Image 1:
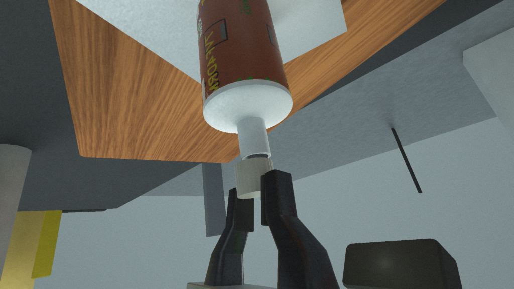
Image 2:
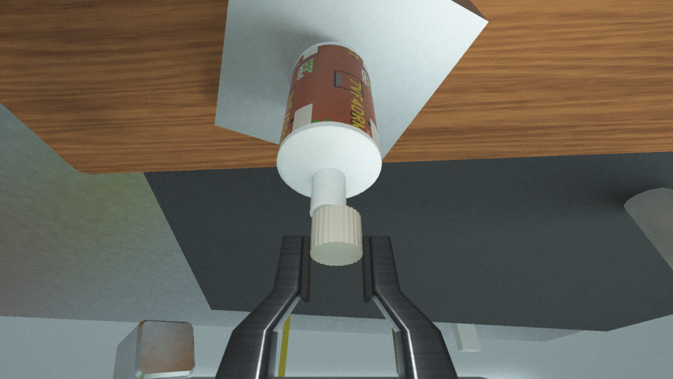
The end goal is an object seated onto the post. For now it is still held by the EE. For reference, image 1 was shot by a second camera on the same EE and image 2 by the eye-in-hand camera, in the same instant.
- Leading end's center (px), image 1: [253, 163]
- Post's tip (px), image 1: [256, 157]
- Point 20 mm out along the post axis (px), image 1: [262, 196]
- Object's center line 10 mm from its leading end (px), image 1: [255, 182]
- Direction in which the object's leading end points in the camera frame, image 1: [-0.15, -0.92, 0.37]
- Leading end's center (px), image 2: [336, 218]
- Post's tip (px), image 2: [328, 214]
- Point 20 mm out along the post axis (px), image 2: [327, 259]
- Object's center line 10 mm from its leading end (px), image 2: [336, 240]
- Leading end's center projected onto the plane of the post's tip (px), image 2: [336, 214]
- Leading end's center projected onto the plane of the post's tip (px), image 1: [252, 160]
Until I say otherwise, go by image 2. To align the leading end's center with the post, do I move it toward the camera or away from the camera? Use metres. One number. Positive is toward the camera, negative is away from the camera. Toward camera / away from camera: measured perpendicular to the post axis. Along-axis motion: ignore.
-0.0001
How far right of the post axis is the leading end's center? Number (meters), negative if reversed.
0.0034
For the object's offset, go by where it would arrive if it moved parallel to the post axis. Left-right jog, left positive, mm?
3.4 mm
